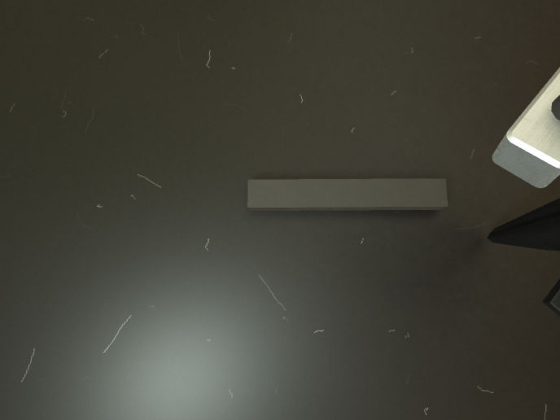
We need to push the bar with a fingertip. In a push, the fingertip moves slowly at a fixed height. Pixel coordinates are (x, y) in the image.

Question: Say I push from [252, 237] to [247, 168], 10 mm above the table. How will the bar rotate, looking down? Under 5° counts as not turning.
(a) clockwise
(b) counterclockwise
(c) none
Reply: a

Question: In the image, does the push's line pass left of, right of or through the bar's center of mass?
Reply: Left of it

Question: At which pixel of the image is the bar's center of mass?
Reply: [345, 194]

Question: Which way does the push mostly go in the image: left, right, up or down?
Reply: up
